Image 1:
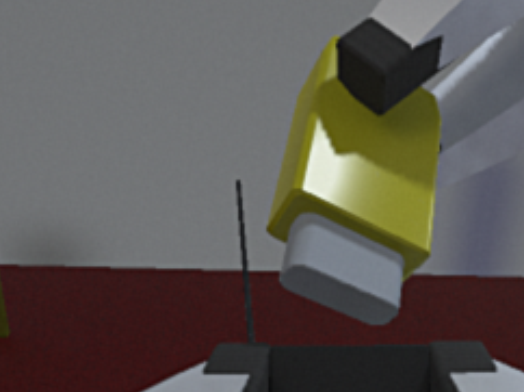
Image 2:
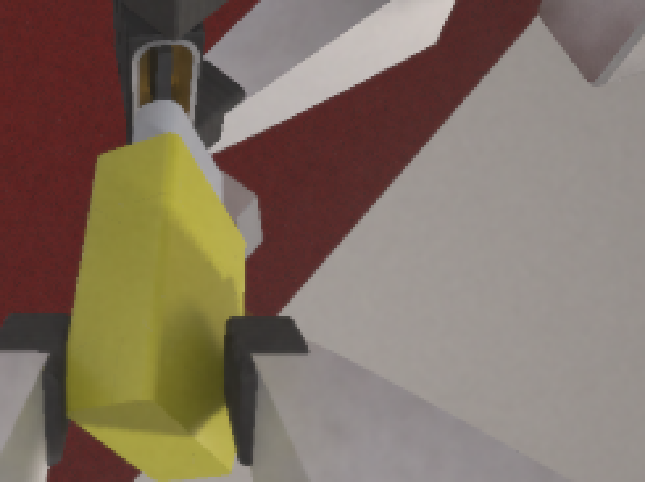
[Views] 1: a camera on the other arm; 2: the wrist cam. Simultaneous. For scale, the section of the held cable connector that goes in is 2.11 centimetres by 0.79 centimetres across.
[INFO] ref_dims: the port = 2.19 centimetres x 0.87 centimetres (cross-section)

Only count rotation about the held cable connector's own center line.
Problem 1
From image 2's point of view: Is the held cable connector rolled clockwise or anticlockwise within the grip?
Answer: anticlockwise
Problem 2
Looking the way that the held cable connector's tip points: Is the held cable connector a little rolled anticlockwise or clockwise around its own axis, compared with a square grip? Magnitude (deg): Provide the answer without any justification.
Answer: anticlockwise, 28°
